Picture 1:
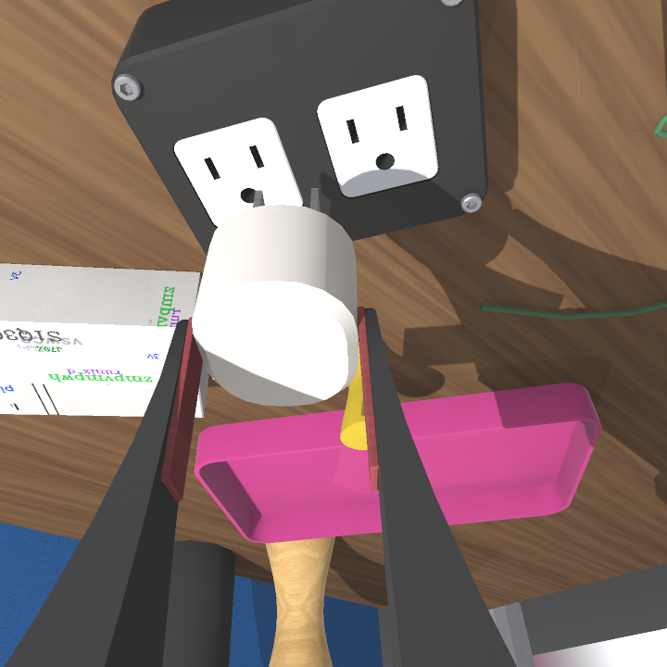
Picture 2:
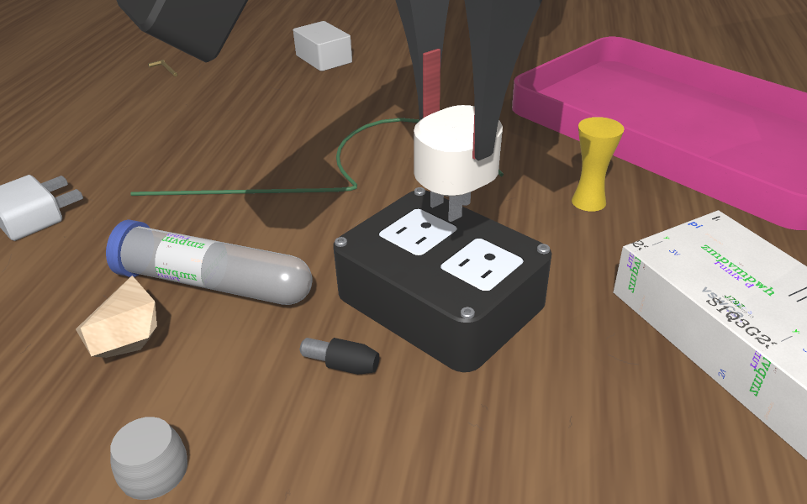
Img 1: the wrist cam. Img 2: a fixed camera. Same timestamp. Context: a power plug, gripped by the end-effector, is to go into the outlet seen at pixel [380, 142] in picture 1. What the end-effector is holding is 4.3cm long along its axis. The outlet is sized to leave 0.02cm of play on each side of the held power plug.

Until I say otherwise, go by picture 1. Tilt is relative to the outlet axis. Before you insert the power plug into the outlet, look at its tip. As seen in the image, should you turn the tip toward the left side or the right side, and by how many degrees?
The left side, 3 degrees
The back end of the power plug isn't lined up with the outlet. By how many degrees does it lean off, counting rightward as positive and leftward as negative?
-3°
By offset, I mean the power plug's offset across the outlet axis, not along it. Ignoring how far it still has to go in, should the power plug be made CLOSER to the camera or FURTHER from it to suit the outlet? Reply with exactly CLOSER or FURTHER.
CLOSER
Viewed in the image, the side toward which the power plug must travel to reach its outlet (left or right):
Right
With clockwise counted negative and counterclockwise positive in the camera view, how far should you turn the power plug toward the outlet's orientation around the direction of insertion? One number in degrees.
+12°
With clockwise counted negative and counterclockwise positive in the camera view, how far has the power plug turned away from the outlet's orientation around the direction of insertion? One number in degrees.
-12°
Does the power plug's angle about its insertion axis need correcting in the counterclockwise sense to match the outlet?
Yes.
